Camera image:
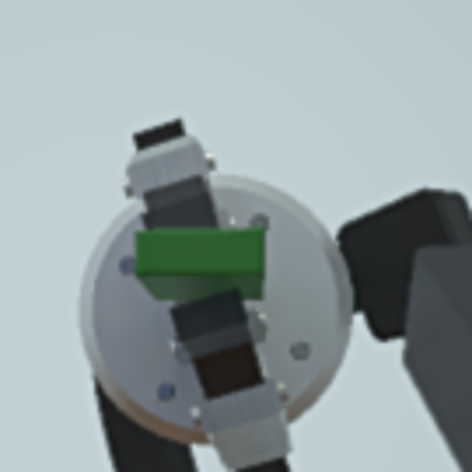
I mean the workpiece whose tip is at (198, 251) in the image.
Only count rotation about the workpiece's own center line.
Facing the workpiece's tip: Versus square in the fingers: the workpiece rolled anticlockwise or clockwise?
clockwise
